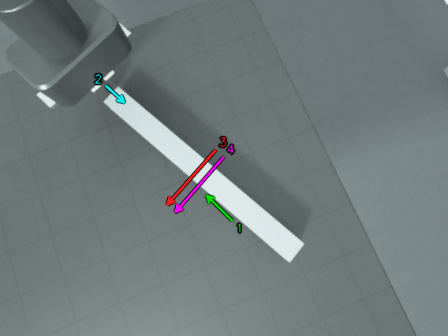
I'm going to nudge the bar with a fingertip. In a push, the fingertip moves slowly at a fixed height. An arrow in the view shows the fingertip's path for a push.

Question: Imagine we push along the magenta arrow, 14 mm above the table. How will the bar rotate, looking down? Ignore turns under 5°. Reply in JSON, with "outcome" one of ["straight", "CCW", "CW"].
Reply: {"outcome": "CW"}
